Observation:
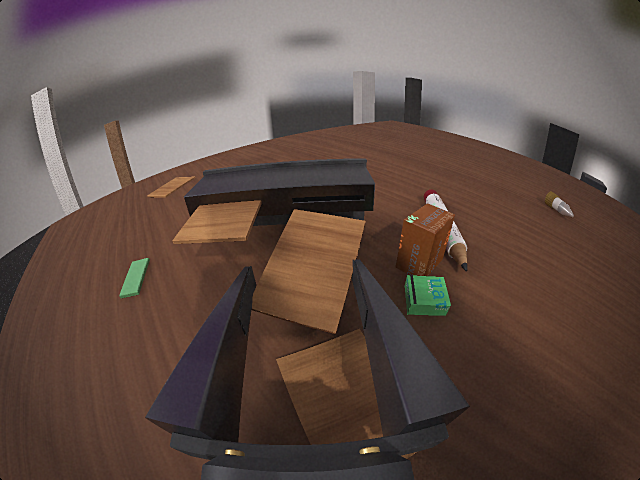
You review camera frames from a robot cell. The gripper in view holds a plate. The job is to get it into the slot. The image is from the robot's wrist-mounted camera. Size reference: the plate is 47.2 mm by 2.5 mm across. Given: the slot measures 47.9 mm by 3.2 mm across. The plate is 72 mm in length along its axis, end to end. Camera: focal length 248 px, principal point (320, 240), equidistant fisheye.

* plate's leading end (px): (328, 215)
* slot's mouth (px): (328, 198)
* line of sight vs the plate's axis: 49°
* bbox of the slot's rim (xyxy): [292, 195, 364, 202]
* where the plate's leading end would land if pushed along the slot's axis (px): (328, 208)
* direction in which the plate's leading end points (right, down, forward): [0.29, -0.77, 0.57]
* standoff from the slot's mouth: 10.8 mm
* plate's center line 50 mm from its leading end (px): (303, 283)

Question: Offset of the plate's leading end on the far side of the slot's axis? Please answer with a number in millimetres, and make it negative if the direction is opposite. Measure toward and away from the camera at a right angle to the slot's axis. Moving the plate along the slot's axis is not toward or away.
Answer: 6.8

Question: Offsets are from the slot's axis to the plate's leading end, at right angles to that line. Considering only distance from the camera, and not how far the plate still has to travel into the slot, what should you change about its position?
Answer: Move it closer to the camera
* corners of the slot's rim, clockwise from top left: (292, 198), (364, 195), (364, 199), (293, 202)
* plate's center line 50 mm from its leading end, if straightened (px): (333, 267)

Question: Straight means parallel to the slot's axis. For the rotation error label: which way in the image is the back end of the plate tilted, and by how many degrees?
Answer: Left, 20°

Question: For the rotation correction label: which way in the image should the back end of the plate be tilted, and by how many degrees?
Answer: Right, 20°

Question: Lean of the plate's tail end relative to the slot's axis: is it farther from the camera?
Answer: yes

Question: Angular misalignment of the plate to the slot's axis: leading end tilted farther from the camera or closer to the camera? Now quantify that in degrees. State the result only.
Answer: closer, 16°
